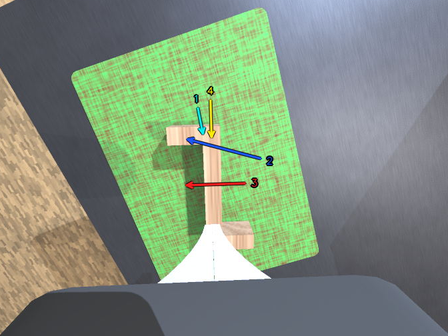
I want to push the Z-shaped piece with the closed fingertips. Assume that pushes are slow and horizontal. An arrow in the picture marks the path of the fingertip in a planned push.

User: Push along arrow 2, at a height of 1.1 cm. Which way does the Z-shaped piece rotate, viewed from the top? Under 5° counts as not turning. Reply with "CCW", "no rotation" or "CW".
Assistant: CCW
